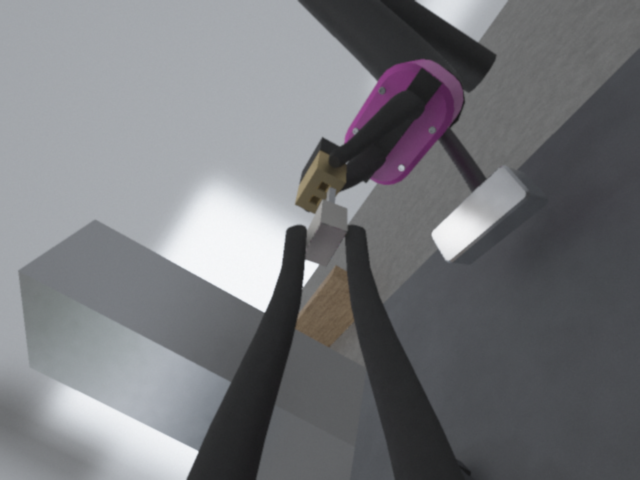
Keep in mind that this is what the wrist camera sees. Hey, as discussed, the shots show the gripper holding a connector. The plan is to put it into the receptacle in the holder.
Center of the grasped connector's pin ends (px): (327, 199)
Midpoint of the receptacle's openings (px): (319, 194)
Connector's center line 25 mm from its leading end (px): (323, 242)
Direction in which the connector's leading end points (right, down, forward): [0.06, -0.65, 0.76]
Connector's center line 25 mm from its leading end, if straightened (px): (322, 244)
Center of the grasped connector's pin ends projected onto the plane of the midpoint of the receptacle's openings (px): (329, 175)
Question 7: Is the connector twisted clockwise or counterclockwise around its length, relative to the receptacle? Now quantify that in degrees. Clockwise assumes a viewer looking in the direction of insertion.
Counterclockwise, 6°
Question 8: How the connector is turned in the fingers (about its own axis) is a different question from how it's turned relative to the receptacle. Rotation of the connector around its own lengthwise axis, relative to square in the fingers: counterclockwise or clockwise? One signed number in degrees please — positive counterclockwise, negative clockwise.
-23
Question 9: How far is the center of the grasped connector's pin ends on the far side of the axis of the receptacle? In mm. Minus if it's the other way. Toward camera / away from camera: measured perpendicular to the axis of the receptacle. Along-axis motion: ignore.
-10
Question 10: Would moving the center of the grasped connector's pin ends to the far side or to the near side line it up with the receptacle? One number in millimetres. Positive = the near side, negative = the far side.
-10
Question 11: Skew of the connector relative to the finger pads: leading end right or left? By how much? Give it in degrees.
Right, 3°
